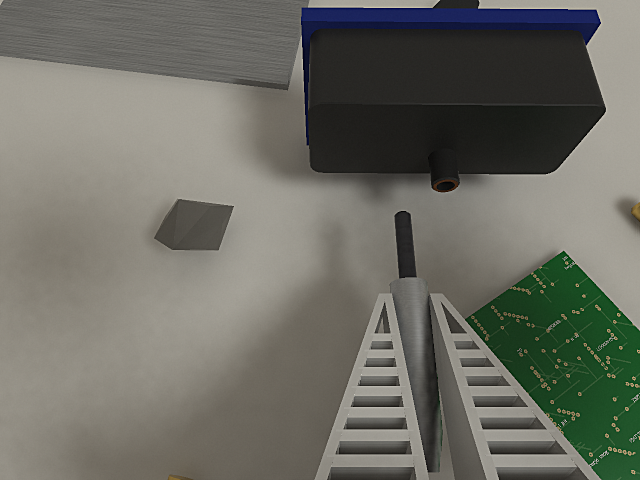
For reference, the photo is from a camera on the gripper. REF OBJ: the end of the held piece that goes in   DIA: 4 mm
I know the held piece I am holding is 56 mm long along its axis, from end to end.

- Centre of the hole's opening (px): (445, 186)
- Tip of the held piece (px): (402, 213)
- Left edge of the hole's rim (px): (436, 187)
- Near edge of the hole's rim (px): (445, 181)
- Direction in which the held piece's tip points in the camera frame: [0.00, -0.91, 0.42]
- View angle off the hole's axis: 60°
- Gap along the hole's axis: 10.7 mm
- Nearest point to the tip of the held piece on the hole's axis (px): (450, 222)
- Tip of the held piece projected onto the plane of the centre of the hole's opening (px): (399, 176)
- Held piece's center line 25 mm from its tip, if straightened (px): (409, 313)

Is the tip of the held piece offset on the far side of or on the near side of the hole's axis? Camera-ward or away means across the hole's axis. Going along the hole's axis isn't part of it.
Near side

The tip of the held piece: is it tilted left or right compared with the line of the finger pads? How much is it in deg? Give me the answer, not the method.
0°

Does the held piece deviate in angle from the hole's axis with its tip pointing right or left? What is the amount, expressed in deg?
1° left

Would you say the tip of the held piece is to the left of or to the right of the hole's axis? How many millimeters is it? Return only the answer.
11.3 mm left

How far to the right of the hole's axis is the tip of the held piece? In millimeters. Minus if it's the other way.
-11.3
